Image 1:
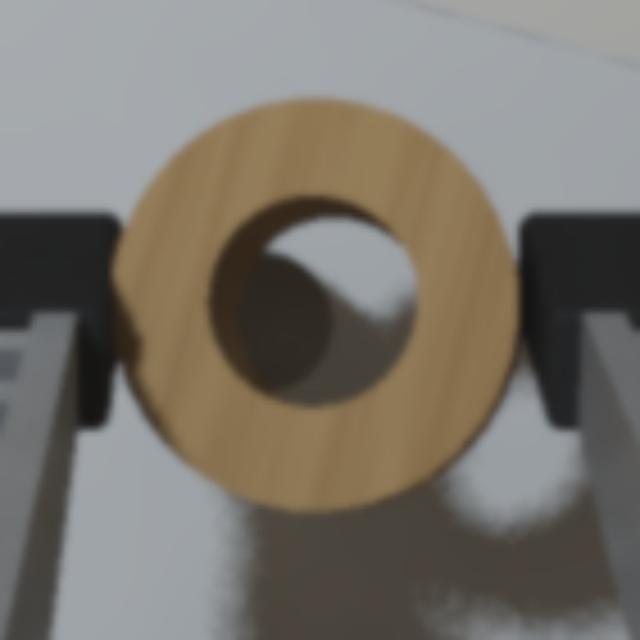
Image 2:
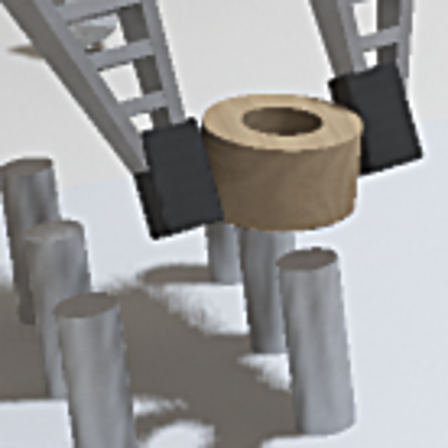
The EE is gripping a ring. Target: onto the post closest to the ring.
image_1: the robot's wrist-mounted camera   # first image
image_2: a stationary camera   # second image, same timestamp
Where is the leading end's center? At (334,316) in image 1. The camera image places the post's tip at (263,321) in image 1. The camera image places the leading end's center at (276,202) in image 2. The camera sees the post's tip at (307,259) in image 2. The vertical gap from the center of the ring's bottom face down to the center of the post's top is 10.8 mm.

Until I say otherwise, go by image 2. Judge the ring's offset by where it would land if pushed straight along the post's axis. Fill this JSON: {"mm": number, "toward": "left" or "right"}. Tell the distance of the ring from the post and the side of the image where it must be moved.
{"mm": 3.5, "toward": "right"}
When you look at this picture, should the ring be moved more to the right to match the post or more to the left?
right
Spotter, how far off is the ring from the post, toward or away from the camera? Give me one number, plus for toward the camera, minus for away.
+2.6 mm
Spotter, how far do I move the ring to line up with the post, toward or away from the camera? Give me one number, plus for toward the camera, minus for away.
-2.6 mm
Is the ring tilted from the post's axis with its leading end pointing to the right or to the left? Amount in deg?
Left, 9.7°
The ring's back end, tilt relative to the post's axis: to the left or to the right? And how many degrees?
Right, 9.7°
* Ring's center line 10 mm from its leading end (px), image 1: (317,304)
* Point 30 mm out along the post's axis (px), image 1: (267,346)
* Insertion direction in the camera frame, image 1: [0.00, 0.11, 0.99]
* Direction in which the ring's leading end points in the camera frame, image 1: [0.13, 0.22, 0.97]
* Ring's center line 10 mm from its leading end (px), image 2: (281,139)
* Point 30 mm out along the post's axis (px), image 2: (285,72)
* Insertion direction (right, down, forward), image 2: [0.07, 0.96, 0.26]
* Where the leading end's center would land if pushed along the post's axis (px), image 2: (284,268)
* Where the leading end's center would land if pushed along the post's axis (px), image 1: (328,309)
